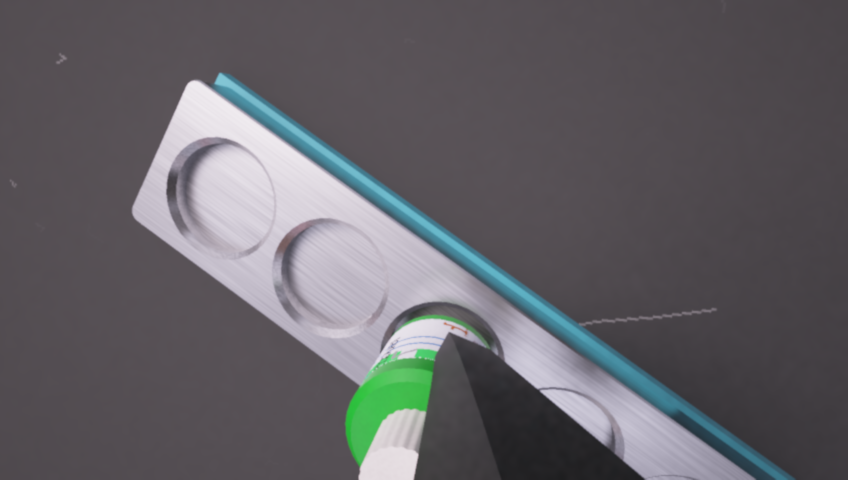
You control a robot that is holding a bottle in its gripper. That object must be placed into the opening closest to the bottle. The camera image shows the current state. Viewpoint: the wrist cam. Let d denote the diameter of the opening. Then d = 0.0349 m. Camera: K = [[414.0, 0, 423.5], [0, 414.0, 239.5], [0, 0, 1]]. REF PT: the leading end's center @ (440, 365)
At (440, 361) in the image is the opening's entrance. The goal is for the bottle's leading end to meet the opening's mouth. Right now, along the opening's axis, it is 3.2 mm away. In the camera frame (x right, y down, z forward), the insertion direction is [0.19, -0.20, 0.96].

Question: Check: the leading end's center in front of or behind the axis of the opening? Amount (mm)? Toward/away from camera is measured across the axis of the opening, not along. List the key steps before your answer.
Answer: Leading end at (440, 365), opening at (440, 361)
Gap along the axis ≈ 3.2 mm
Pushed straight in, it lands at (441, 360)
Its miss has a component of 1.5 px toward the viewer
Scale that way ≈ 2.95 px/mm
Offset = 1.5 / 2.95 = 0.5 mm
Answer: in front, 0.5 mm

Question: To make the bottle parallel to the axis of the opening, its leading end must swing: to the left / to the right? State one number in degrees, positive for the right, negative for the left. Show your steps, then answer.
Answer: Leading end at (440, 365)
30 mm back along its center line: (419, 428)
If it were straight, that would be at (420, 429)
The difference has a component of 1.1 px to the left
At about 4.4 px/mm, that's 1.1 / 4.4 = 0.2 mm
Its tail end leans asin(0.2 / 30) = 0° that way
Answer: 0

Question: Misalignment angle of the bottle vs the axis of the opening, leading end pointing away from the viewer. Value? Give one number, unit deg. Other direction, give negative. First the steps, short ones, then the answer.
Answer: If it were straight, the bottle would be seen about 30° from end-on
It's seen about 30° from end-on
Its tail end leans 30 - 30 = 0°
Answer: 0

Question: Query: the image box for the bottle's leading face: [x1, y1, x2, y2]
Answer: [392, 319, 489, 409]

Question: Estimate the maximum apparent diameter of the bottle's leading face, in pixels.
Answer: 99 px

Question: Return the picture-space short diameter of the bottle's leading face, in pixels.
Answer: 88 px

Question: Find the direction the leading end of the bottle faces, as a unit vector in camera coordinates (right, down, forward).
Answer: [0.20, -0.20, 0.96]
